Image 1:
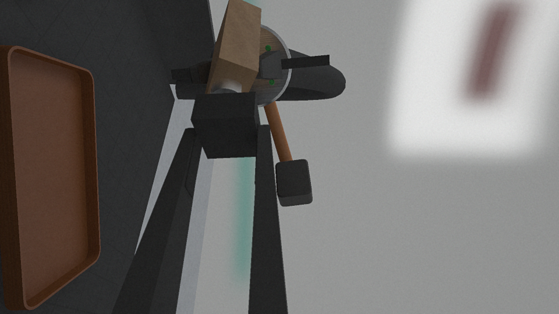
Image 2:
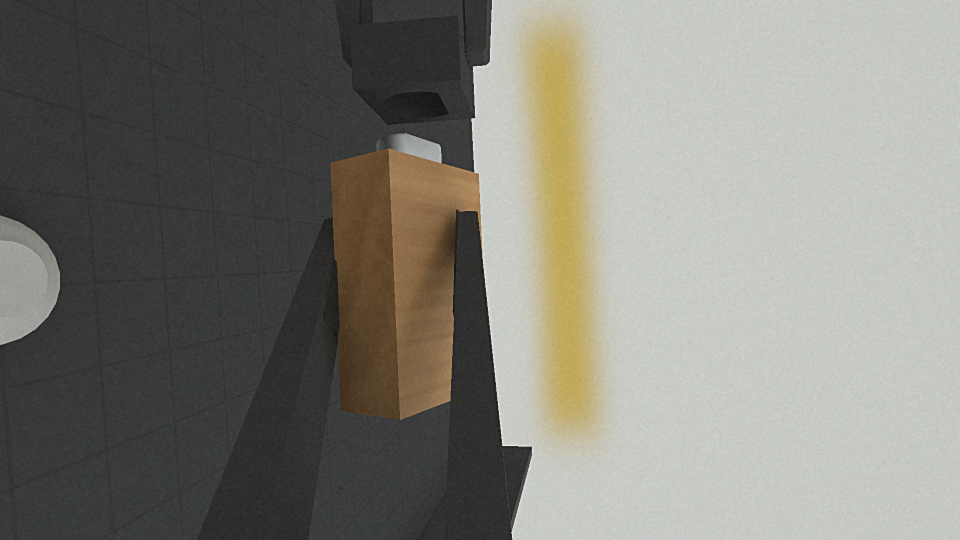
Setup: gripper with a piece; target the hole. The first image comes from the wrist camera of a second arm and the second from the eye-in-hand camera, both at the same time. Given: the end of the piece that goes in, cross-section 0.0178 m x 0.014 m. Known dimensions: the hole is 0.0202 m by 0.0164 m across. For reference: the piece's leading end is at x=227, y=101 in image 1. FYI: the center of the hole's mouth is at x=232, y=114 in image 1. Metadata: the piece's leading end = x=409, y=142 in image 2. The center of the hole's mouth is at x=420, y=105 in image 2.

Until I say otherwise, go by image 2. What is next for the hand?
Turn the piece 27.3° clockwise, as seen from its back end. Move the piece 0.0035 m right. Then push it straight in.
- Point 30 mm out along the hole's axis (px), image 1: x=236, y=75
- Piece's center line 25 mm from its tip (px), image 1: x=231, y=70
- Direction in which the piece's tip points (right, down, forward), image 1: [0.03, 0.81, -0.59]
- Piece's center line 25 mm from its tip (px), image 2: x=413, y=234
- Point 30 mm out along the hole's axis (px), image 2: x=425, y=216
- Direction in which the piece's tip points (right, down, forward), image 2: [-0.05, -1.00, 0.02]
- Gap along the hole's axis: 0.0098 m
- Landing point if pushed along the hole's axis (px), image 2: x=407, y=106
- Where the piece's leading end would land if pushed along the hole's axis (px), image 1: x=225, y=115

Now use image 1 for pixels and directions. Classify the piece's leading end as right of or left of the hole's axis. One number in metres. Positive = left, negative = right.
0.0034

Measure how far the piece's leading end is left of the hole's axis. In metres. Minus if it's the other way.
0.0034
